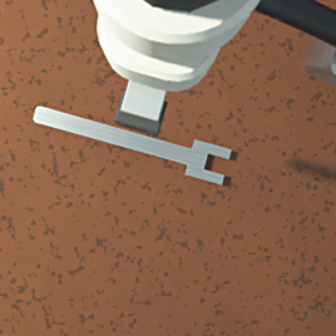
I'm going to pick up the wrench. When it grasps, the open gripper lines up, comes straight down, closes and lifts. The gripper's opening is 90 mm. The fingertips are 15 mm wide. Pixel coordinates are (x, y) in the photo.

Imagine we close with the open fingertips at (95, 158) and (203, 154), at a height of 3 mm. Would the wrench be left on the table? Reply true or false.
true
